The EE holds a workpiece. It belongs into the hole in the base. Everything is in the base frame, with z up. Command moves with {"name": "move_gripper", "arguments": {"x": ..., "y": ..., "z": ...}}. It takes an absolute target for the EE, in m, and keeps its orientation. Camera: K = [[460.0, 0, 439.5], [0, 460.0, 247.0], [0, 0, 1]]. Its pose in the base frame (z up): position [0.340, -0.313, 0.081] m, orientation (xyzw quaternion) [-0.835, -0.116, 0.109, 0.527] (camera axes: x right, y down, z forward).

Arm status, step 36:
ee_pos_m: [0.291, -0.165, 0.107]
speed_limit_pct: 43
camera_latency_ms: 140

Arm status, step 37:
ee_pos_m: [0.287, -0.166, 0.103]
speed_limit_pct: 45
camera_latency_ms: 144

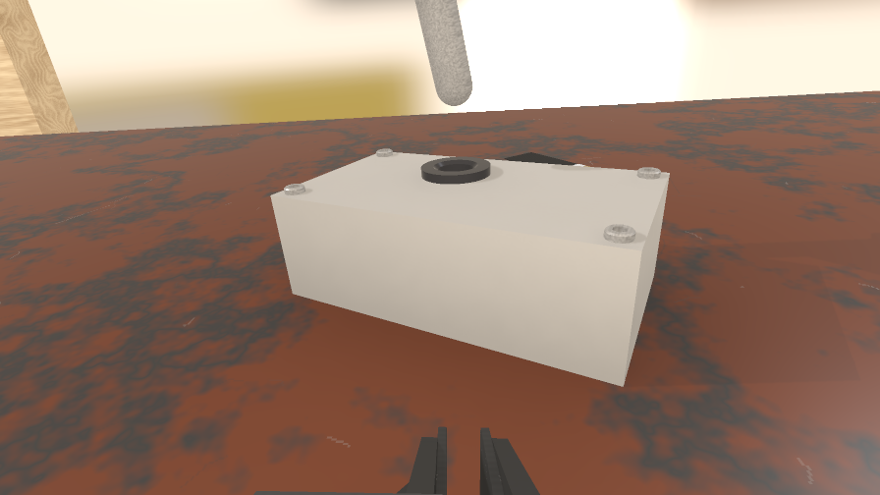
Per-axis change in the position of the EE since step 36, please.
[-0.004, -0.001, -0.004]

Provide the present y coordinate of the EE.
-0.166
